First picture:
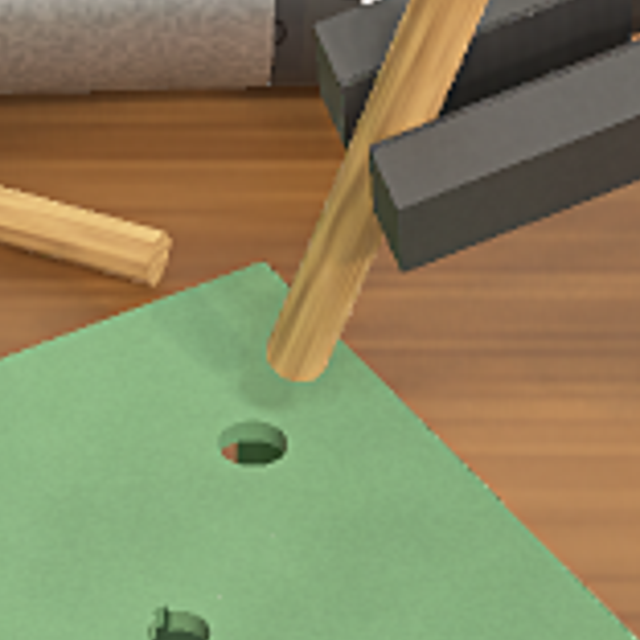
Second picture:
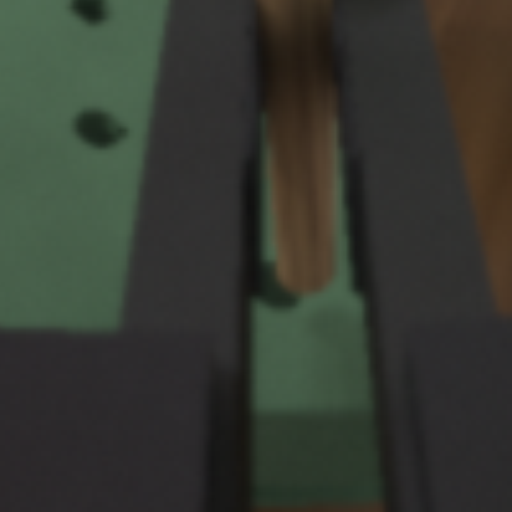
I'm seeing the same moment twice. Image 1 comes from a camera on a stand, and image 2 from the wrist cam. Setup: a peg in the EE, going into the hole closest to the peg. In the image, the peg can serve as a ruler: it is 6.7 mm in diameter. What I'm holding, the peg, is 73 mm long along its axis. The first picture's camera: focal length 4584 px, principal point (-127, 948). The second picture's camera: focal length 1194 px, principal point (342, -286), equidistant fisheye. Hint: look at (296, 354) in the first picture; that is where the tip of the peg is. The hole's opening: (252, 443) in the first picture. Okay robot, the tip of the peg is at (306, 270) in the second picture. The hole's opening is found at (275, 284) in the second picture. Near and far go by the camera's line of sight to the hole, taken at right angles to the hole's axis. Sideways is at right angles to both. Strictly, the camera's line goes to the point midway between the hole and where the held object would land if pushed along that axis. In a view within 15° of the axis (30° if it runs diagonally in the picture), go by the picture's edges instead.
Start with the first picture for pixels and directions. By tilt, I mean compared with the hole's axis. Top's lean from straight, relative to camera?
19° toward the camera.
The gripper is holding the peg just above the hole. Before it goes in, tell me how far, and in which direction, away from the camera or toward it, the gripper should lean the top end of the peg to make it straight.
19 degrees, away from the camera
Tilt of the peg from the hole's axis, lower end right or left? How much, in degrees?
11 degrees left
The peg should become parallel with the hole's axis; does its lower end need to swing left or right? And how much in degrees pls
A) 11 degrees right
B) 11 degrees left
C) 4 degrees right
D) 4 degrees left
A
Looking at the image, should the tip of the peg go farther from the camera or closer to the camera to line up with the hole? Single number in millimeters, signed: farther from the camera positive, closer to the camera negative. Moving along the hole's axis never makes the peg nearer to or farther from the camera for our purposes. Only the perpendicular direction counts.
-1.8
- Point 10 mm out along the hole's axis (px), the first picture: (255, 371)
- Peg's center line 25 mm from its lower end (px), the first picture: (351, 226)
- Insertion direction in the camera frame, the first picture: [0.03, 0.69, 0.73]
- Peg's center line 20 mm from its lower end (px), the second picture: (302, 173)
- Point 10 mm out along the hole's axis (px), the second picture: (303, 243)
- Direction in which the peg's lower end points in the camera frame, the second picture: [0.00, 0.84, 0.54]
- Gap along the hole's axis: 11.0 mm
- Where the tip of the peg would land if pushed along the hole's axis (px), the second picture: (274, 315)
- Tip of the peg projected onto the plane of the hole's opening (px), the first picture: (292, 434)
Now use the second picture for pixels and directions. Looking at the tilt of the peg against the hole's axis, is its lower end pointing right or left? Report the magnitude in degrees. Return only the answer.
18 degrees right
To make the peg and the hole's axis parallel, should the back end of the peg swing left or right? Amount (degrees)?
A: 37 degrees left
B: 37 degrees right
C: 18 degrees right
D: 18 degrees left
C
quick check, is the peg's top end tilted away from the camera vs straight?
no
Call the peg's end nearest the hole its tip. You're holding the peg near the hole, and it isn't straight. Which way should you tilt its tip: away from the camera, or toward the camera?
toward
